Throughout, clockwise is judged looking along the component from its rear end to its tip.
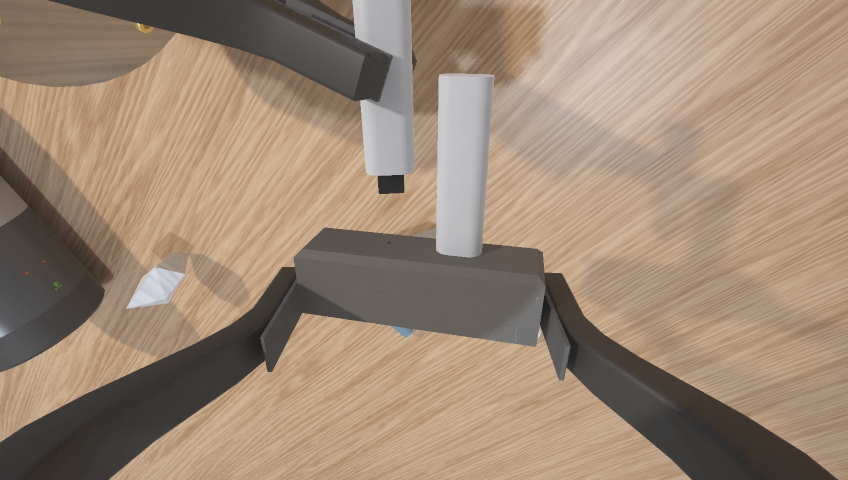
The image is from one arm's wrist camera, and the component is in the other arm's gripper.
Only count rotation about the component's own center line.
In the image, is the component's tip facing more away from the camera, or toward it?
away
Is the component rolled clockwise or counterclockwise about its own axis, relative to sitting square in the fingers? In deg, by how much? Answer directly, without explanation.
26° counterclockwise
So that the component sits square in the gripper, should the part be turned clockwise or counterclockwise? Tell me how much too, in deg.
26° clockwise
